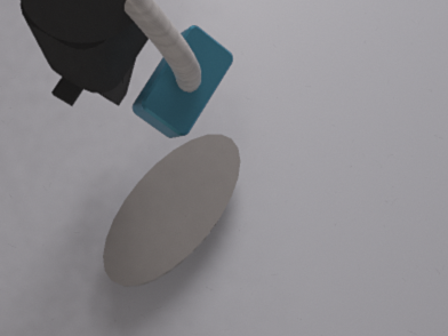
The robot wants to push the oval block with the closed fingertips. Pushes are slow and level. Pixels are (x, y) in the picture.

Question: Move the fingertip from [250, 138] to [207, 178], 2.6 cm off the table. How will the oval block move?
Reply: It slides along with almost no turn.
